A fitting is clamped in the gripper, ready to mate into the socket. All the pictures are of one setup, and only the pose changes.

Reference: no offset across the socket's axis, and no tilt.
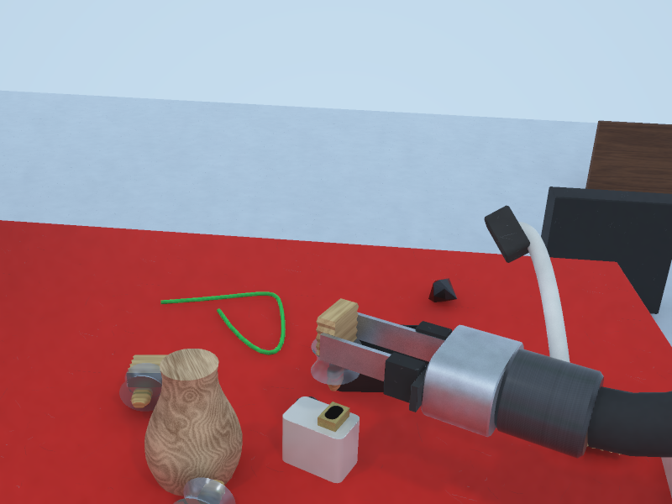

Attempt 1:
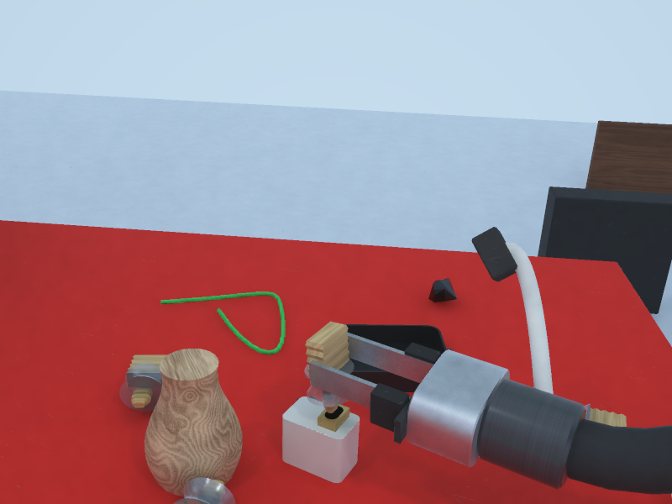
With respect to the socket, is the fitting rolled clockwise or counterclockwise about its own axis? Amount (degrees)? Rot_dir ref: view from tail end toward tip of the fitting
2 degrees clockwise

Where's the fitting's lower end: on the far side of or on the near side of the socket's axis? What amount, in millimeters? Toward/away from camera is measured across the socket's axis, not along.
1 mm to the far side

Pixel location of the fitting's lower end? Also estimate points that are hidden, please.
[332, 409]

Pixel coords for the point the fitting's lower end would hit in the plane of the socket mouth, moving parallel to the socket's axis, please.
[332, 411]

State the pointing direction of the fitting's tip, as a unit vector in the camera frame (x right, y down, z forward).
[0.06, 0.93, 0.37]

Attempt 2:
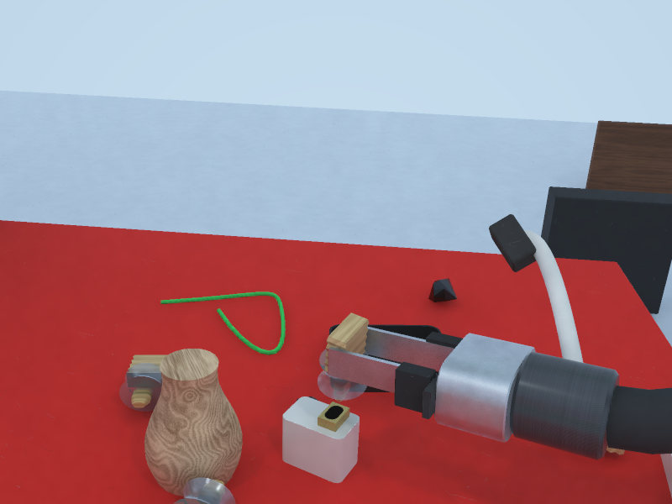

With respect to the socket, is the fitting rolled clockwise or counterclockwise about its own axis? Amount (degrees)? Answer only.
0 degrees

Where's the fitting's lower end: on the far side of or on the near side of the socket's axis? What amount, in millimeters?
4 mm to the near side

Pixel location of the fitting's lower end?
[340, 397]

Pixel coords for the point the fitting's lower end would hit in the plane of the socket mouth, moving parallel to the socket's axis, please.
[339, 415]

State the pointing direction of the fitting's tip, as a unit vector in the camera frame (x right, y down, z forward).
[-0.08, 0.85, 0.52]

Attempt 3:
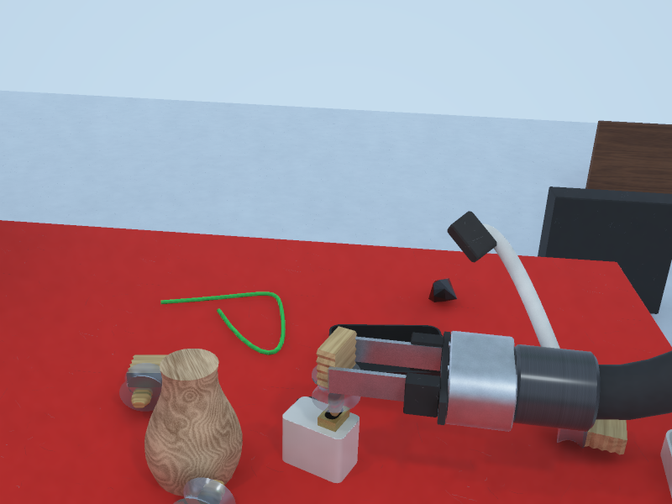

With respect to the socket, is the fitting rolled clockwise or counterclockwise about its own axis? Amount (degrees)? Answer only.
2 degrees counterclockwise

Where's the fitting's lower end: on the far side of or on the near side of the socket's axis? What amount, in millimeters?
0 mm

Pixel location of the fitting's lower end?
[336, 412]

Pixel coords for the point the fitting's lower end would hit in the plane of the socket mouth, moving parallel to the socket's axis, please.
[336, 412]

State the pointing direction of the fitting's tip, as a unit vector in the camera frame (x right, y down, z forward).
[-0.01, 0.89, 0.46]

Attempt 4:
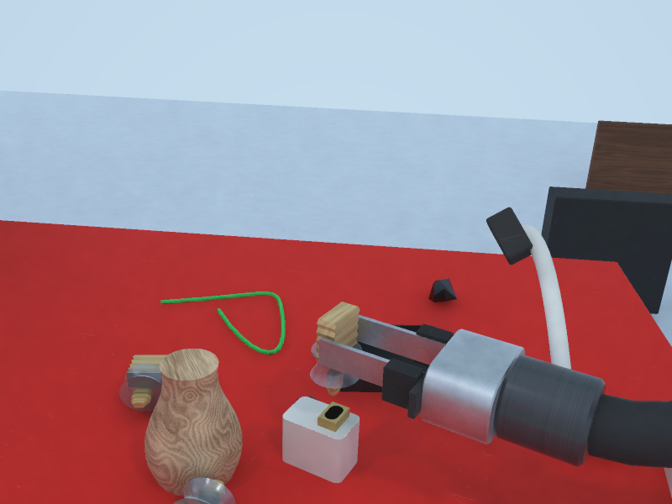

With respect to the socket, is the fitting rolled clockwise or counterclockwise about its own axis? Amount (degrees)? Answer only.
1 degree clockwise

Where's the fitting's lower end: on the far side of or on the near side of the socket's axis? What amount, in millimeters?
6 mm to the near side

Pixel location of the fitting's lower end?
[334, 392]

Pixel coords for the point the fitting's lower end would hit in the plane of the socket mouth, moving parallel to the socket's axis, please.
[333, 416]

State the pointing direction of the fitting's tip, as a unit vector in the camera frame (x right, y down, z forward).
[-0.05, 0.92, 0.38]

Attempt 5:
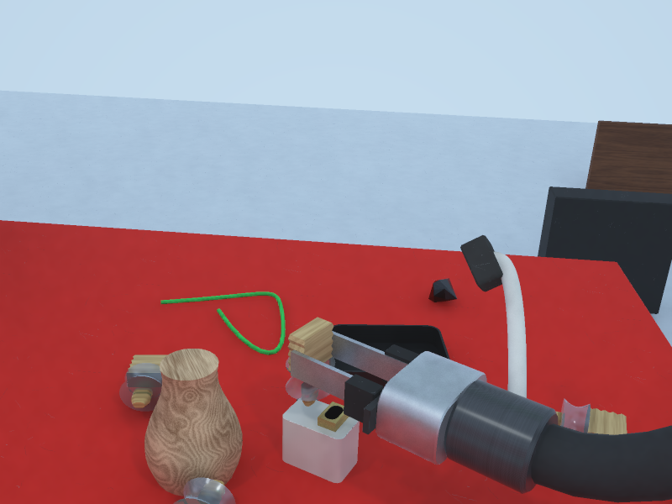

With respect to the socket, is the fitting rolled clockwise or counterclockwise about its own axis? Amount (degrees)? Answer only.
7 degrees clockwise

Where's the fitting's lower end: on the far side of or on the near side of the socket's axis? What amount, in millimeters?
10 mm to the far side

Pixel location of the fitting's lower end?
[309, 403]

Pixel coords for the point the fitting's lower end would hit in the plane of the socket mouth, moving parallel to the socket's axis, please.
[309, 404]

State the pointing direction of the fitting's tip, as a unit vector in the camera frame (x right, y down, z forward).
[-0.03, 0.91, 0.41]

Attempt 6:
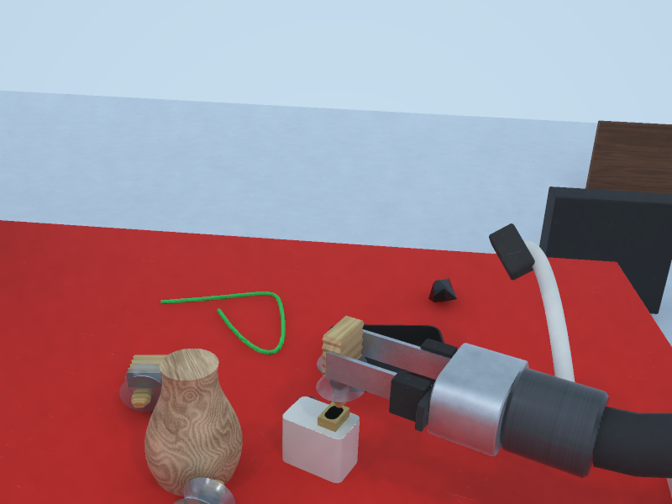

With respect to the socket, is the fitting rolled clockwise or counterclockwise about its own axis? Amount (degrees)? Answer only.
0 degrees

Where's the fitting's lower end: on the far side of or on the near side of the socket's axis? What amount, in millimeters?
3 mm to the near side

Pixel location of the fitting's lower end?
[340, 404]

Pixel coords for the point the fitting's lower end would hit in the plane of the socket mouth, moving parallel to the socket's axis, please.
[339, 415]

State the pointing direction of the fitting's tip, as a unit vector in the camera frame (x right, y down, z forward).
[-0.03, 0.91, 0.41]

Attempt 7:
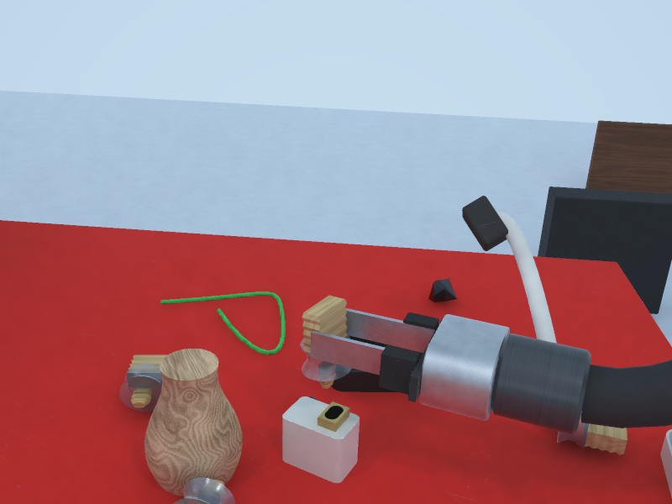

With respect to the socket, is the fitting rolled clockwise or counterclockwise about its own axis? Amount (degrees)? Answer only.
4 degrees clockwise

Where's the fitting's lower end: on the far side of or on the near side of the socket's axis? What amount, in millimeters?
1 mm to the far side

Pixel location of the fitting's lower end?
[327, 385]

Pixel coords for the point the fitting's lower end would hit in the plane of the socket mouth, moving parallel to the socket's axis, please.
[326, 411]

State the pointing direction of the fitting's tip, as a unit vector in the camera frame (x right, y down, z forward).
[0.03, 0.93, 0.37]
